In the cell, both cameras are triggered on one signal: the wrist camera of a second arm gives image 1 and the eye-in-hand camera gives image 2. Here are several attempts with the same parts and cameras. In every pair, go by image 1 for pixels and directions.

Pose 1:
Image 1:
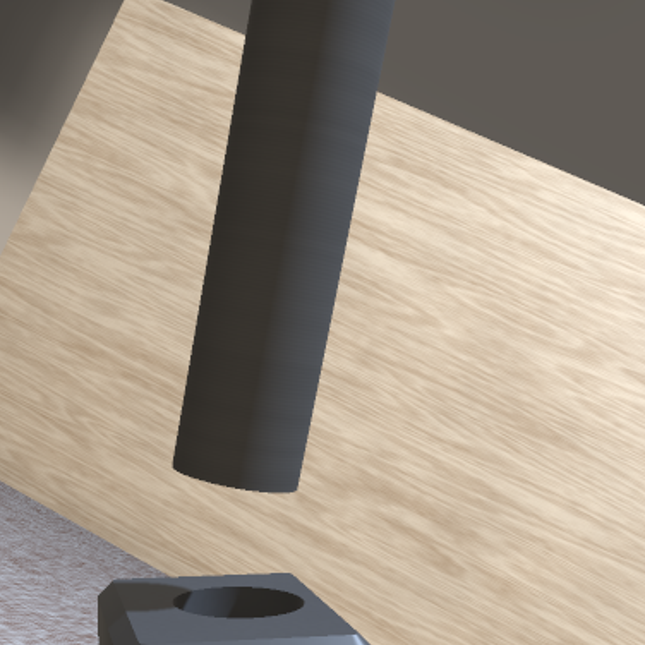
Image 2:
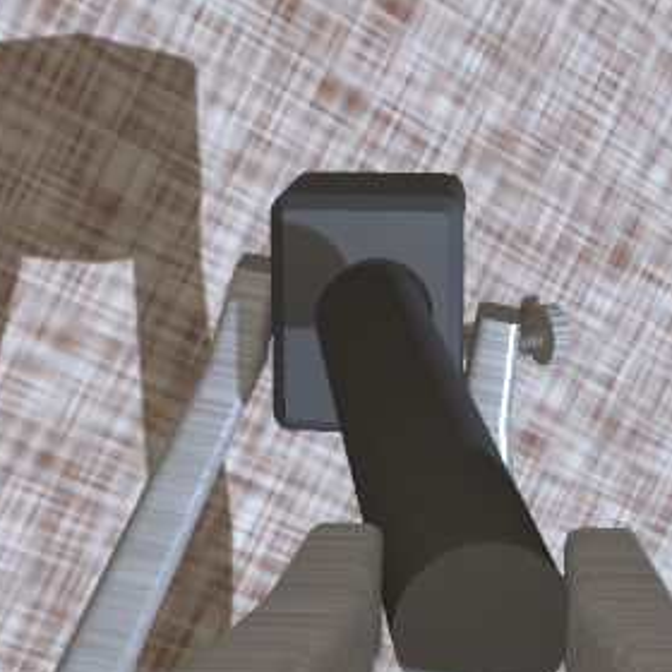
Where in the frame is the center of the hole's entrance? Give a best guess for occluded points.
x=238, y=601

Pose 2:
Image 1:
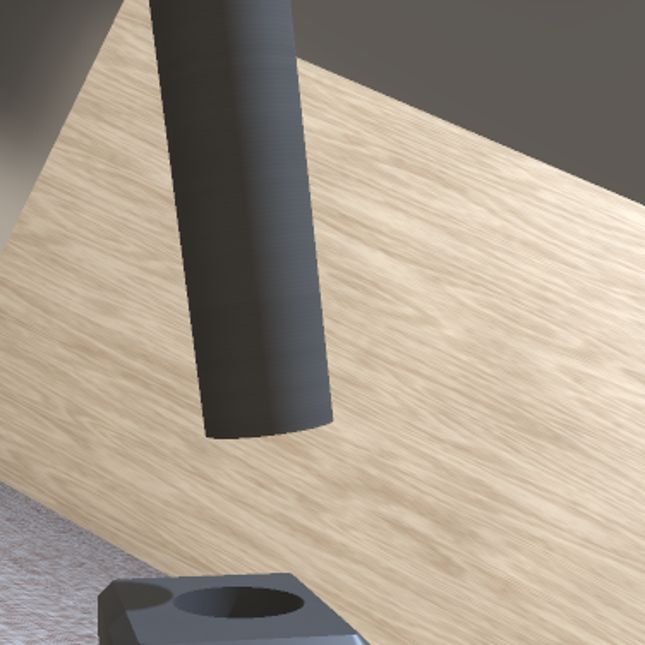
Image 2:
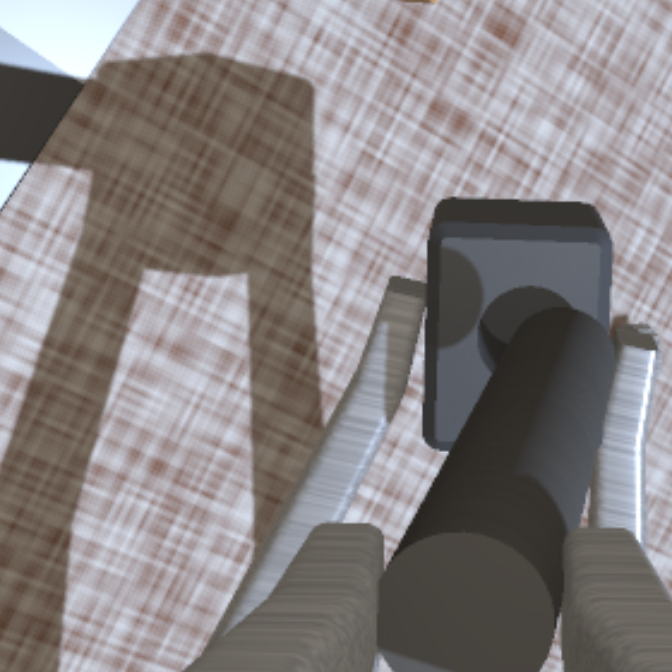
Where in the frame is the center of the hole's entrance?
x=238, y=601
